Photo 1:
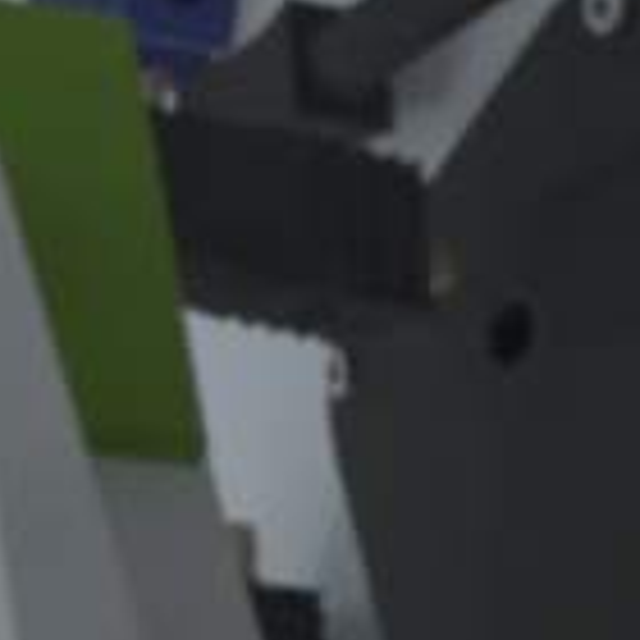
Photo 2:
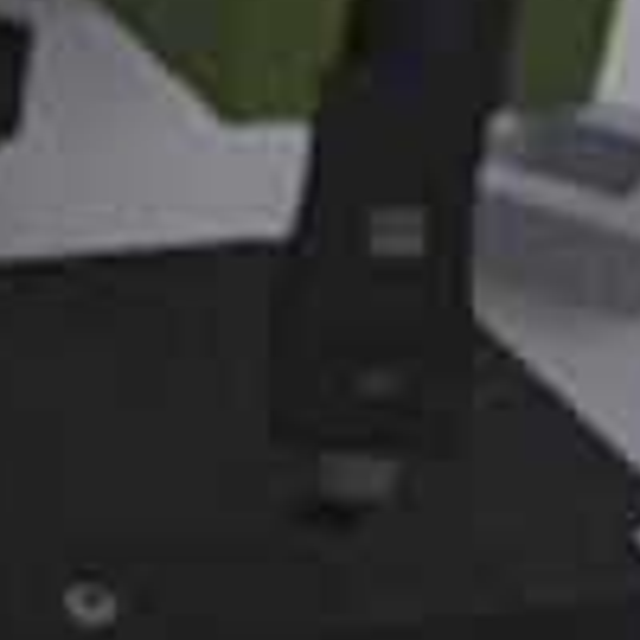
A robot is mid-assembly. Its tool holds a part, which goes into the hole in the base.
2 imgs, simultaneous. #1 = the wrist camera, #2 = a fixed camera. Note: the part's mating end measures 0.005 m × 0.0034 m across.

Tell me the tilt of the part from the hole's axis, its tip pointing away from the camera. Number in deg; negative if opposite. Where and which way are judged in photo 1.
+4

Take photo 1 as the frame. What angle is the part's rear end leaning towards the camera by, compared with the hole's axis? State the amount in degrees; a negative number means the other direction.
+4

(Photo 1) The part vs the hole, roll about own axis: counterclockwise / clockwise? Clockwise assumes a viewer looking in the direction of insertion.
Clockwise

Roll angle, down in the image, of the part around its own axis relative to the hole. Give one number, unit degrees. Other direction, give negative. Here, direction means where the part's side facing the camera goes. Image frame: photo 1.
+24

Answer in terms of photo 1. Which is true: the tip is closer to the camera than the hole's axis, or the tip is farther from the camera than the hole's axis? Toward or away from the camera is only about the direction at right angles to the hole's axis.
Farther

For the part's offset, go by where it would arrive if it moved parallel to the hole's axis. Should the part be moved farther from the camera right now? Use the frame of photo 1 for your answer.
No

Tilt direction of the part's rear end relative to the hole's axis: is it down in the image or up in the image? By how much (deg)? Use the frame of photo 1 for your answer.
Up, 3°

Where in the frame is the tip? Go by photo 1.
(436, 270)

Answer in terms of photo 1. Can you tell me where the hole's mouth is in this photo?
(509, 331)

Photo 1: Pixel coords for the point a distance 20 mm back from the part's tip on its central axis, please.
(208, 214)

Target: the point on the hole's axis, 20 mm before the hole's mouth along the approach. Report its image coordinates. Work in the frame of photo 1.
(268, 289)

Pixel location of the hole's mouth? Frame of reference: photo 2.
(323, 513)

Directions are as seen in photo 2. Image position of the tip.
(355, 485)

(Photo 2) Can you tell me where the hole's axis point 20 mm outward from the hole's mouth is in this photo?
(369, 278)

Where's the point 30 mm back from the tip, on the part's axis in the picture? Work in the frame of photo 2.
(396, 121)

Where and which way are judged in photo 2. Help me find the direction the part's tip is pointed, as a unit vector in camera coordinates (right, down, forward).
[0.04, 0.83, 0.55]

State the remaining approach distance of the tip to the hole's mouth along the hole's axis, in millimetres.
4.8 mm

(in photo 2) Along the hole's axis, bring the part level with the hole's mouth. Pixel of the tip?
(344, 541)

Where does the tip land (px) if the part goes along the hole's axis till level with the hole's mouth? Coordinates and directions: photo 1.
(491, 280)

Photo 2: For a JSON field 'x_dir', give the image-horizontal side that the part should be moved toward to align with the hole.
left

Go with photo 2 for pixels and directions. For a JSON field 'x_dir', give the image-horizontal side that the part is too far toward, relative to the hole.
right

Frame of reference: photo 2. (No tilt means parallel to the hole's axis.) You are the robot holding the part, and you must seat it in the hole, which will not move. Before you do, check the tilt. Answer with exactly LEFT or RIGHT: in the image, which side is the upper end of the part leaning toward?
LEFT

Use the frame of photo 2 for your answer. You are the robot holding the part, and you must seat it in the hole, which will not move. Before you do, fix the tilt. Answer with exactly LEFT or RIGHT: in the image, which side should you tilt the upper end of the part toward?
RIGHT
